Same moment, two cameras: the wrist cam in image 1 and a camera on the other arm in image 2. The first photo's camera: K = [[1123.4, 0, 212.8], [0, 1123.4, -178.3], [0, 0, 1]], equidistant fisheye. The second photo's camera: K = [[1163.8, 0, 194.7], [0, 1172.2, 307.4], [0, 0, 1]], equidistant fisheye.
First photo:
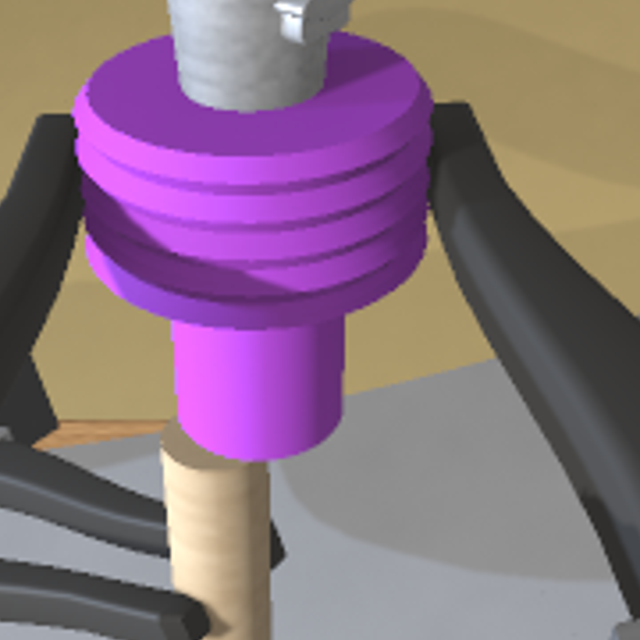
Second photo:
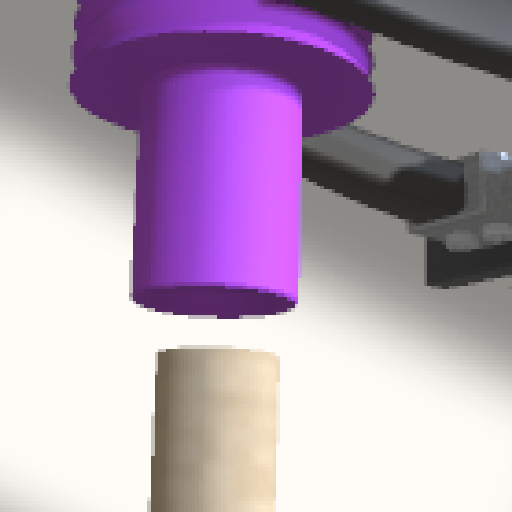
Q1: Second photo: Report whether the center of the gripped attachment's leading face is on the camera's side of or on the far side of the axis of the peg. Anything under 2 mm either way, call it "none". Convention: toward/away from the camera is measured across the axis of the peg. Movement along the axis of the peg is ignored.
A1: Far side

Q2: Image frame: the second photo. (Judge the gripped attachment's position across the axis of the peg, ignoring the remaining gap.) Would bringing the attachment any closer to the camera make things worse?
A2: No

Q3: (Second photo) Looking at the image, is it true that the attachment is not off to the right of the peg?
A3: Yes

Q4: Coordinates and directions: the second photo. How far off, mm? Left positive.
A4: 1 mm

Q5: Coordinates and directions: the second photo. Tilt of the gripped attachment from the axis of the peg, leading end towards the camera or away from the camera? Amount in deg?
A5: 0 degrees
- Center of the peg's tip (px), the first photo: (214, 436)
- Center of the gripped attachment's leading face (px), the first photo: (260, 409)
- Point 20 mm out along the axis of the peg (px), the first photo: (207, 294)
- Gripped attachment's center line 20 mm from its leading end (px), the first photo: (257, 256)
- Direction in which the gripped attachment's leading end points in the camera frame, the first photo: [0.04, 0.98, 0.18]
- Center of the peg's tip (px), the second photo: (218, 356)
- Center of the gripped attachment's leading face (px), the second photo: (214, 303)
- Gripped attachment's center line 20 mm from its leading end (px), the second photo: (220, 119)
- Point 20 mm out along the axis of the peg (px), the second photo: (225, 159)
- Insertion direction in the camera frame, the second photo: [-0.04, 0.98, -0.19]
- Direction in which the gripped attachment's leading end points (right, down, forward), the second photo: [-0.04, 0.98, -0.19]
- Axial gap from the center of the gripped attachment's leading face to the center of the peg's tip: 0.6 cm
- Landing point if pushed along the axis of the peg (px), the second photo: (211, 365)
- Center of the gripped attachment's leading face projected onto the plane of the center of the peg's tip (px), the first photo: (261, 452)

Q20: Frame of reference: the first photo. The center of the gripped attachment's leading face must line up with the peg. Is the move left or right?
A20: Left

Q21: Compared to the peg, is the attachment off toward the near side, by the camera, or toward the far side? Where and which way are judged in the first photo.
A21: Toward the near side, 3 mm.

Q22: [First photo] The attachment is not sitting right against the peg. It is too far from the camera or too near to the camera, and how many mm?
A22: Too near to the camera, by 3 mm.
